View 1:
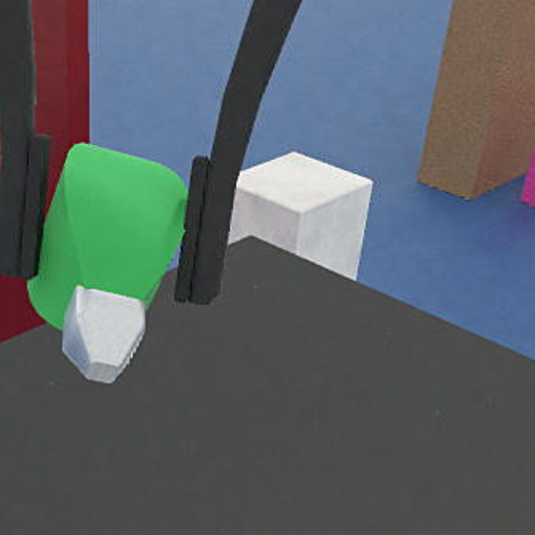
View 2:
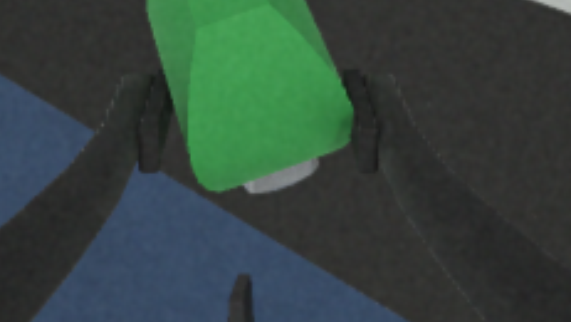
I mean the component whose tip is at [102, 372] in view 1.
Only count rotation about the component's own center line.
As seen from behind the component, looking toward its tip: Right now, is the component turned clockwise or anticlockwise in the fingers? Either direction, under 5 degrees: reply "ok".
anticlockwise
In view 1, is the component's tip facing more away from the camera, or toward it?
toward
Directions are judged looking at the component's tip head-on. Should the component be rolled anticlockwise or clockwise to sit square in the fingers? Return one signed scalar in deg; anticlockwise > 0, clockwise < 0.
+17
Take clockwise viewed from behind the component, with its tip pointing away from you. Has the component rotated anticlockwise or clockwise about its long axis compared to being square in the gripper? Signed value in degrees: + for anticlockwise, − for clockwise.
+17
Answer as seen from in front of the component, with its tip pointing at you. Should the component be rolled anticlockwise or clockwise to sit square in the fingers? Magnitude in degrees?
17 degrees anticlockwise
